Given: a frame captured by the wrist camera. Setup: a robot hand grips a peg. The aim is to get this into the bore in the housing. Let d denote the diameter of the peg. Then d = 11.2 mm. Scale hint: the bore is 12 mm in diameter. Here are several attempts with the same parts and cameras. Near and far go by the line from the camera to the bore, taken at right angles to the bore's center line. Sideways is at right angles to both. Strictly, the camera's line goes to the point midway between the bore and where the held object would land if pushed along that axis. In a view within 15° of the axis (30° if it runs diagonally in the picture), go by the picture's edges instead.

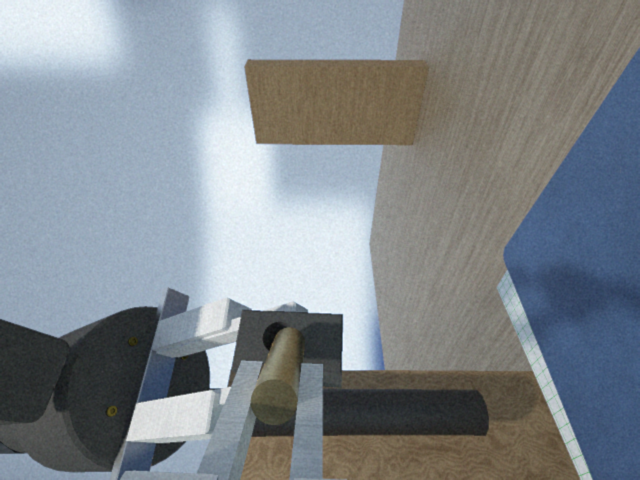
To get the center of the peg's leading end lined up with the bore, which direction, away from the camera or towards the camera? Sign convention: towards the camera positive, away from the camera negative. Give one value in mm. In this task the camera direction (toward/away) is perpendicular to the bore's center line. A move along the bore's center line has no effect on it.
-5
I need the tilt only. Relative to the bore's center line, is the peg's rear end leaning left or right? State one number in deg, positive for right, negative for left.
-13
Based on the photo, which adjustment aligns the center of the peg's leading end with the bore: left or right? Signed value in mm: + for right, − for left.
-3
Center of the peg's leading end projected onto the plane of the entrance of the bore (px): [290, 345]
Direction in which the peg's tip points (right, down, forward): [0.00, -0.05, 1.00]
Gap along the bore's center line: 3 mm

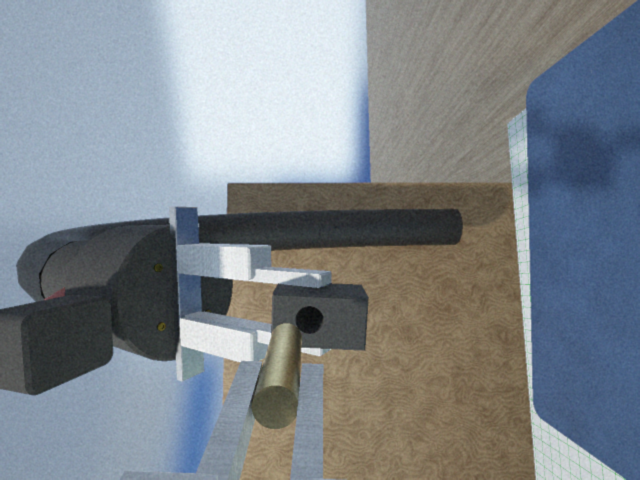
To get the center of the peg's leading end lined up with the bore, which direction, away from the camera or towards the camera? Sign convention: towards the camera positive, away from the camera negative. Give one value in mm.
2
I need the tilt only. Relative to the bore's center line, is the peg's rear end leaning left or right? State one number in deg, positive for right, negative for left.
2
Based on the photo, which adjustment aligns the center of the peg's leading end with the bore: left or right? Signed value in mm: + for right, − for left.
8
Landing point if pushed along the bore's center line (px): [291, 320]
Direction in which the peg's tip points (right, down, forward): [-0.04, -0.12, 0.99]
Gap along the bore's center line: 19 mm

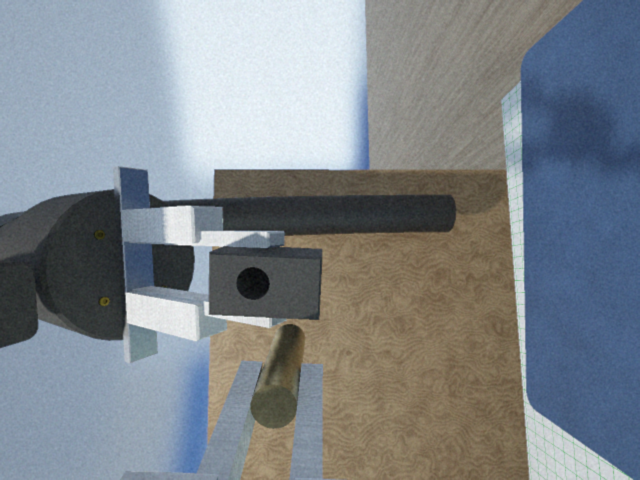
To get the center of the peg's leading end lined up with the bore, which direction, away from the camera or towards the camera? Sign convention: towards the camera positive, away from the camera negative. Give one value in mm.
13
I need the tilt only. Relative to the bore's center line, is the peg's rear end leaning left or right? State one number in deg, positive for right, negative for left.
0
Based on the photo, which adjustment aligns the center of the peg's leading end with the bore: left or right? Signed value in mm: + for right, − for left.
-20
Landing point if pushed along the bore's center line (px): [289, 338]
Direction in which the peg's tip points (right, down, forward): [0.00, -0.11, 0.99]
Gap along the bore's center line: 0 mm

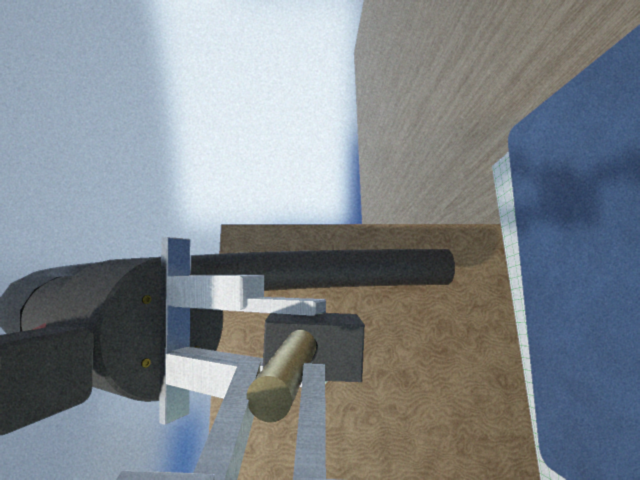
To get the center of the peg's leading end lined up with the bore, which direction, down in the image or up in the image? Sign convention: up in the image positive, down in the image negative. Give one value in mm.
-5
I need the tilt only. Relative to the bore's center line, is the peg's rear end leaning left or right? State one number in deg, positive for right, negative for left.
-8
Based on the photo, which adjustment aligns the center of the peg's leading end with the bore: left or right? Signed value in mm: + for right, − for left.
1
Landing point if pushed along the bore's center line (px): [302, 336]
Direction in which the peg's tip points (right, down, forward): [0.12, -0.02, 0.99]
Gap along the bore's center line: 13 mm

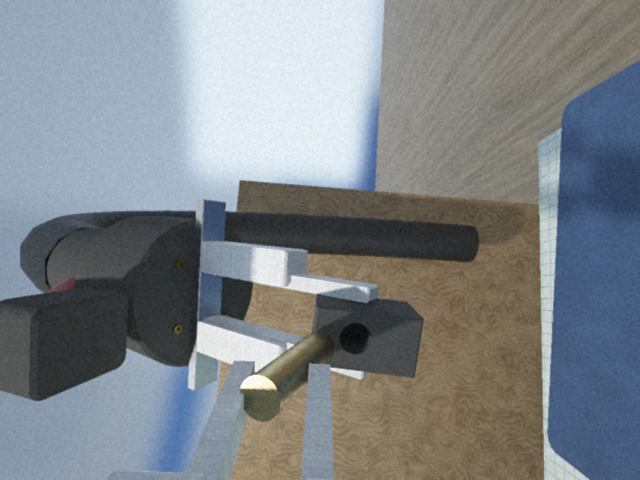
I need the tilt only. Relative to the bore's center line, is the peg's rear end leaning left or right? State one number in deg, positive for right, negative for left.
-19
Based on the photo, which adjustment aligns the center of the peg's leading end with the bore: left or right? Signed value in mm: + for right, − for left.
13
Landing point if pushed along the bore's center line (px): [319, 341]
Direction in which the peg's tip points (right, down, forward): [0.34, -0.03, 0.94]
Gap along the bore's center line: 4 mm

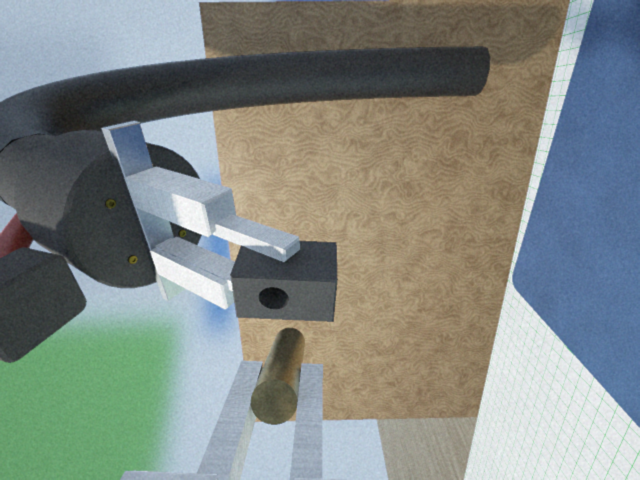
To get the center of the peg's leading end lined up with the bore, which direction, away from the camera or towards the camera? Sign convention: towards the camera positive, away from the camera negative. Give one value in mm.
5
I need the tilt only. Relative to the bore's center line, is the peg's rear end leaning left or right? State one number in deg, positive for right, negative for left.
-4
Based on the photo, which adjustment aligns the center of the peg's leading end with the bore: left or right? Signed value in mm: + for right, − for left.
-8
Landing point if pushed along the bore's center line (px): [293, 310]
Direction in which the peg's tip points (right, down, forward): [0.00, -0.05, 1.00]
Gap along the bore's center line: 16 mm

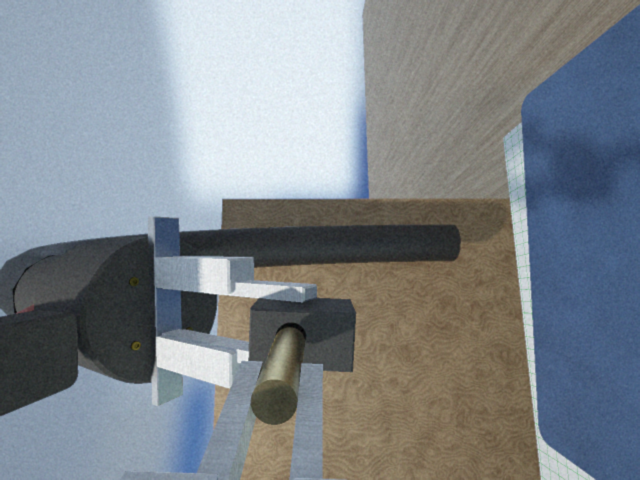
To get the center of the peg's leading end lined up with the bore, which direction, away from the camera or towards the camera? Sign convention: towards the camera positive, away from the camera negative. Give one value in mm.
0
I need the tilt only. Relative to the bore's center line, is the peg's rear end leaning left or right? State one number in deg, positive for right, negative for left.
0
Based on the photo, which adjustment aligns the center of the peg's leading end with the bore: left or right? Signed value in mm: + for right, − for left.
0
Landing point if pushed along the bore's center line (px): [290, 337]
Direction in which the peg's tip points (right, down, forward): [0.00, -0.05, 1.00]
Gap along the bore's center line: 5 mm

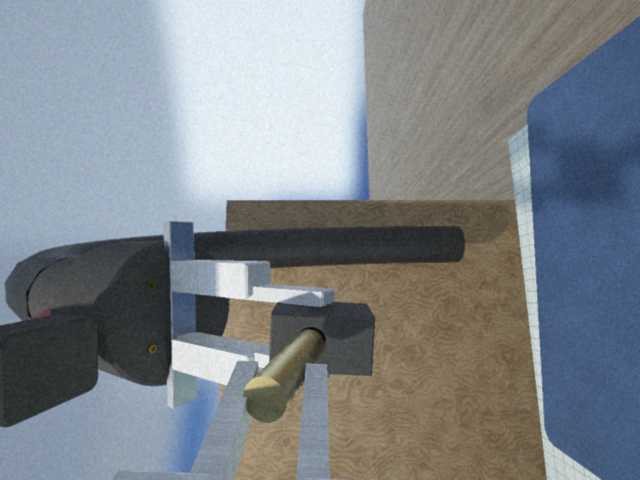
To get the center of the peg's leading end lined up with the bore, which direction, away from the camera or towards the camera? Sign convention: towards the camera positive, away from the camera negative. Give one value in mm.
-2
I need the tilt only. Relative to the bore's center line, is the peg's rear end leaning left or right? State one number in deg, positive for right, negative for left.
-13
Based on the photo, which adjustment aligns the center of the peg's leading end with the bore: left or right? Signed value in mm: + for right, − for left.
1
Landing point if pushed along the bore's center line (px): [309, 337]
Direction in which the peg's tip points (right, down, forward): [0.22, -0.03, 0.98]
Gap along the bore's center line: 8 mm
